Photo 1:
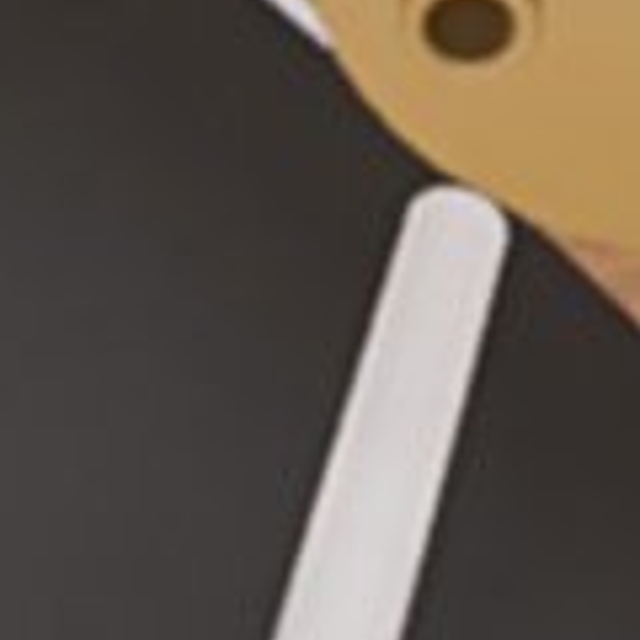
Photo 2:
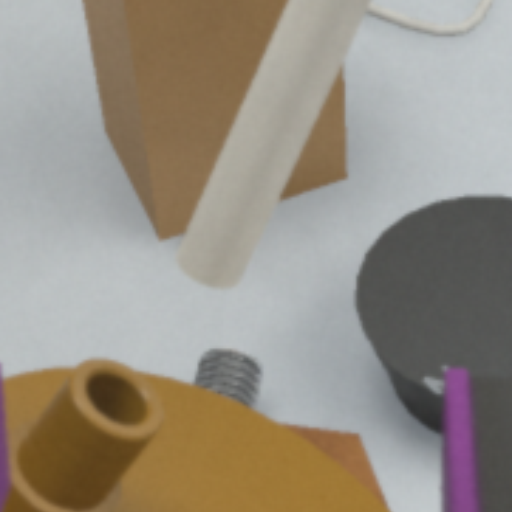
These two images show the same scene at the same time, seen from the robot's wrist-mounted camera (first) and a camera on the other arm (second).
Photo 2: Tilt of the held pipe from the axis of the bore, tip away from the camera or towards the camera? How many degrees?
1° towards
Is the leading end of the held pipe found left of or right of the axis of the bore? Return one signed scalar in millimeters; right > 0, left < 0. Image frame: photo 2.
-0.8
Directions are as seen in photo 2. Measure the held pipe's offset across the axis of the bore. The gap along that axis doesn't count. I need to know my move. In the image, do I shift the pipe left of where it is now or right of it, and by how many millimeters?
Right of it, 0.8 mm
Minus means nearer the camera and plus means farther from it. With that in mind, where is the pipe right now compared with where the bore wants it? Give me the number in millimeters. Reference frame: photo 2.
-1.5 mm
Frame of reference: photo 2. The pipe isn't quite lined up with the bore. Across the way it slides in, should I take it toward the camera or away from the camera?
away
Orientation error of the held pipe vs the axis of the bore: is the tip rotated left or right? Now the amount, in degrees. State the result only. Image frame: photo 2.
10° right
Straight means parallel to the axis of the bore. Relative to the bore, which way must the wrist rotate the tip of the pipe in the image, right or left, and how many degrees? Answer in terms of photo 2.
Left, 10 degrees
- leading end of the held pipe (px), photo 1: (457,225)
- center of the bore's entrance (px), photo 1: (469,29)
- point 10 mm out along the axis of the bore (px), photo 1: (468,93)
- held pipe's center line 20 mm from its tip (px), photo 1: (412,378)
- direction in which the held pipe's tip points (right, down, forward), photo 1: [0.18, -0.74, 0.65]
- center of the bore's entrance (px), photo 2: (118,396)
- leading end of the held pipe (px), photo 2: (208,266)
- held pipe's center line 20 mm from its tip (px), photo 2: (264,144)
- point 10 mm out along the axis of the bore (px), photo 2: (153,350)
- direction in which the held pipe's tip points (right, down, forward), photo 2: [-0.40, 0.80, 0.44]
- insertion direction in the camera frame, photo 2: [-0.55, 0.70, 0.46]
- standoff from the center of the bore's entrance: 27.3 mm
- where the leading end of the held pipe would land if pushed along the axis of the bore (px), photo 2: (110,398)
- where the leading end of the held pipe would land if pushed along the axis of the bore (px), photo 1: (461,40)
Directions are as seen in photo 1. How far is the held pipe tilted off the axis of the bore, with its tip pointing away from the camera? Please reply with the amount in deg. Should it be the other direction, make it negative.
1
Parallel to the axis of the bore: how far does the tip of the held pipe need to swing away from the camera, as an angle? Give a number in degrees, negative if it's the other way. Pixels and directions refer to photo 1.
-1
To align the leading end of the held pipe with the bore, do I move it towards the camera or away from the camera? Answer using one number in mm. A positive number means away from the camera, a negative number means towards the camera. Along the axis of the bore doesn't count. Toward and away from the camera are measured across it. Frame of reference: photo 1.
-1.4
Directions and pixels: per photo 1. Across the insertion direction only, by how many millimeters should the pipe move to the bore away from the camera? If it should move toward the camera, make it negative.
-1.4 mm
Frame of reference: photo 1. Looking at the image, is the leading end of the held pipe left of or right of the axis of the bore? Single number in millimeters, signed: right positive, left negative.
-0.8
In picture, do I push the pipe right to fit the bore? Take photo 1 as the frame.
Yes
